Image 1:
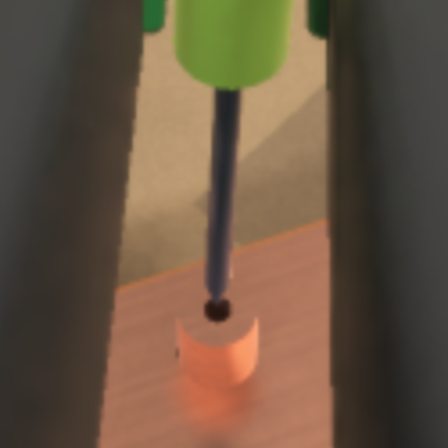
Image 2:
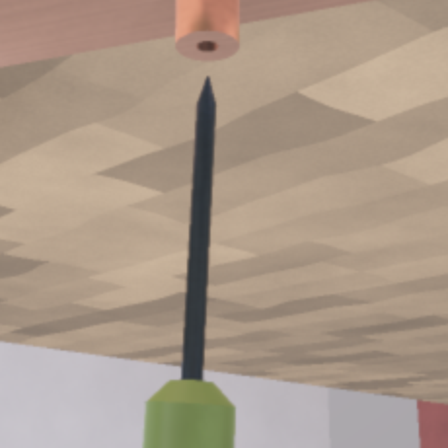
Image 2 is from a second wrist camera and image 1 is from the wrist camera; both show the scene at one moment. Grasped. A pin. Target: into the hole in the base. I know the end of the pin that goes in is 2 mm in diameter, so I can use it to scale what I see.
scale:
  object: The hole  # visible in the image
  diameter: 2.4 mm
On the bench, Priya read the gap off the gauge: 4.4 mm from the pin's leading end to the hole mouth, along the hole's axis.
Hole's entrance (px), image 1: [217, 309]

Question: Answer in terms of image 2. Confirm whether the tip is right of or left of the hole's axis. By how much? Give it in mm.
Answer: Right, 0.1 mm

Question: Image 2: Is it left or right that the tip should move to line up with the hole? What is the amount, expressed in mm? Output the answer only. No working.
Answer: Left, 0.1 mm

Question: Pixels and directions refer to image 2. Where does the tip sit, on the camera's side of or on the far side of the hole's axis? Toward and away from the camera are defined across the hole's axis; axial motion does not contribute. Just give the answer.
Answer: Camera's side

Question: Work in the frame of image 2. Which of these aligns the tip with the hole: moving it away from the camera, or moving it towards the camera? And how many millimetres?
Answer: Away, 2.0 mm
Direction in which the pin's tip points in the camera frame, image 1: [-0.05, 0.75, 0.65]
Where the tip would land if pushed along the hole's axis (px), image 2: [208, 37]

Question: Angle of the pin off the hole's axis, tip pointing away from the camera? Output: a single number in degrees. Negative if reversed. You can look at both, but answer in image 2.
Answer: -3

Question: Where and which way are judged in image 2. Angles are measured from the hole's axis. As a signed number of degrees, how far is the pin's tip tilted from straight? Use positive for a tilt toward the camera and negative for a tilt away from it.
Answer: +3°
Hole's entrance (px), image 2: [207, 46]
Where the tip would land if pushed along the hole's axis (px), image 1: [215, 331]
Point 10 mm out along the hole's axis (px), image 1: [217, 242]

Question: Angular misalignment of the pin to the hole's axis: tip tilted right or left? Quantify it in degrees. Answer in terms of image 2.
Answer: Right, 2°

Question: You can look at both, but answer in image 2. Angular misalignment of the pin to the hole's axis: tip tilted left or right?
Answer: Right
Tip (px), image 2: [207, 76]
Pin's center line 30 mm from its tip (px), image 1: [230, 56]
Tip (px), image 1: [215, 303]
